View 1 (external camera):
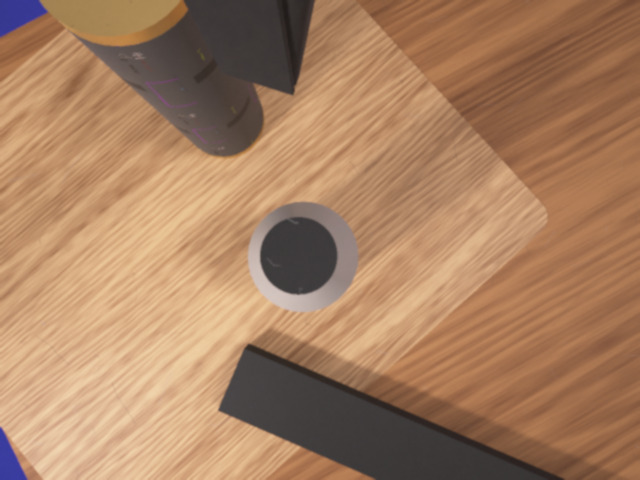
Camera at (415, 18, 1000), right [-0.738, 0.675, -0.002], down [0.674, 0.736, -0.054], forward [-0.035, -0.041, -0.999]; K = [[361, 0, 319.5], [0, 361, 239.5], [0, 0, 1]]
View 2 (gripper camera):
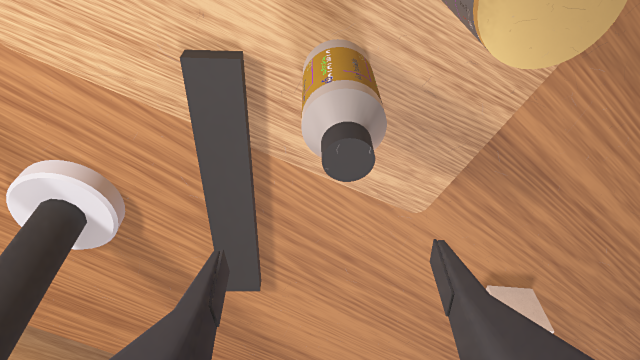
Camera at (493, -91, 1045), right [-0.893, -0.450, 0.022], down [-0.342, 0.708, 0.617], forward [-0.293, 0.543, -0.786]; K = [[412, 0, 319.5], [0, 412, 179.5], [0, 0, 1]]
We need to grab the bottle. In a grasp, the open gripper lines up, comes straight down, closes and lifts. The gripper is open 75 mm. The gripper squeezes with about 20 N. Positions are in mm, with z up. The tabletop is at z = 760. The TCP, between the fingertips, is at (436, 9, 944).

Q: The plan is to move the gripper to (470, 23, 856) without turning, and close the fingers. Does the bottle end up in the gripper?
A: No.

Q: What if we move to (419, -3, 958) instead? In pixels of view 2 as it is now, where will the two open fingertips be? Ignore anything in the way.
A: (281, 286) and (504, 275)

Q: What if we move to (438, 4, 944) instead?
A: (226, 250) and (435, 240)

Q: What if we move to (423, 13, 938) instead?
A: (258, 265) and (448, 256)

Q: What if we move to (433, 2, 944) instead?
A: (241, 251) and (450, 241)

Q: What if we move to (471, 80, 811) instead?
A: (174, 160) and (283, 155)

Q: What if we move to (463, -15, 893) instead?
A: (203, 114) and (384, 104)
